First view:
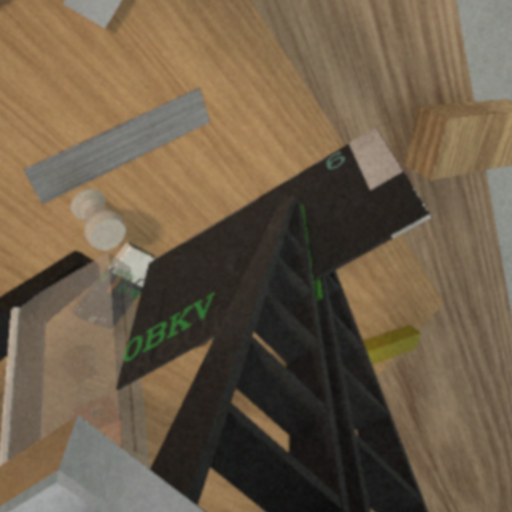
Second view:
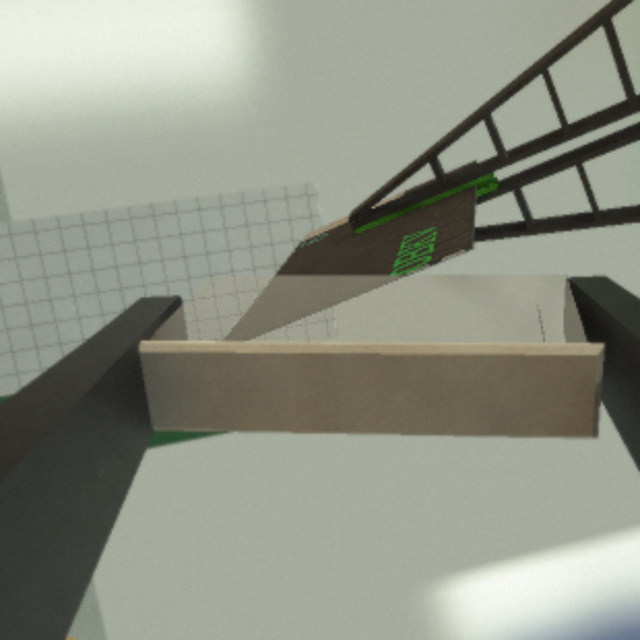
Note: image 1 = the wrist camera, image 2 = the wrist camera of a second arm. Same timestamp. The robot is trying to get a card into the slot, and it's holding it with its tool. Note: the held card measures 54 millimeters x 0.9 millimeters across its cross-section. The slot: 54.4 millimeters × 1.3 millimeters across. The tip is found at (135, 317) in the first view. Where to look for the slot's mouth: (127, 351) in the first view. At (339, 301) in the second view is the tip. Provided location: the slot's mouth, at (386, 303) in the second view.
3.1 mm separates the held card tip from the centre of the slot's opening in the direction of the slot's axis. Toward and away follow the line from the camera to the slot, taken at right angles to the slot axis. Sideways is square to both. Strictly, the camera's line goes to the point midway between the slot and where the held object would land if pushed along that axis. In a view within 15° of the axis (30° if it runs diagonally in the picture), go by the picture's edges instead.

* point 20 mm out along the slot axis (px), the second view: (398, 272)

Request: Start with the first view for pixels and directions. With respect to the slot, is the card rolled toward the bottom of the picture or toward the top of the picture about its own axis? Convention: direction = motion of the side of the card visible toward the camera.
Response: up

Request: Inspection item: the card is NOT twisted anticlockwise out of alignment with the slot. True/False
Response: True

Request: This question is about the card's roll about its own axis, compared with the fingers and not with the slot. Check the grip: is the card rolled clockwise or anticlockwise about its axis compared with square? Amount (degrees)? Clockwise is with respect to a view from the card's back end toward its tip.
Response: 0°

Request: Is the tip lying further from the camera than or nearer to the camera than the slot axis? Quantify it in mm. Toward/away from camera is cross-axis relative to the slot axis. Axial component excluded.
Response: further, 6 mm
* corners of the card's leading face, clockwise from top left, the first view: (147, 265), (149, 267), (118, 386), (116, 384)
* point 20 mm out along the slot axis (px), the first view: (187, 318)
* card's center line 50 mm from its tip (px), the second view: (373, 231)
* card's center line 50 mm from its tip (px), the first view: (282, 232)

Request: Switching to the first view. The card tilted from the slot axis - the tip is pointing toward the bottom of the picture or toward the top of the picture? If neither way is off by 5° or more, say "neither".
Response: neither

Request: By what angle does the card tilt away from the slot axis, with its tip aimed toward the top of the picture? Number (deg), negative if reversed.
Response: -1
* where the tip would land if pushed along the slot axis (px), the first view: (126, 322)

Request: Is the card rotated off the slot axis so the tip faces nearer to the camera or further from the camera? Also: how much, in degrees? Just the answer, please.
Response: further, 1°
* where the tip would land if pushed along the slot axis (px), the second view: (336, 307)

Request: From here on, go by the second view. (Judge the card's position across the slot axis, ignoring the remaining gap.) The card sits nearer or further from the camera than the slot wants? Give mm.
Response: Further, 5 mm.
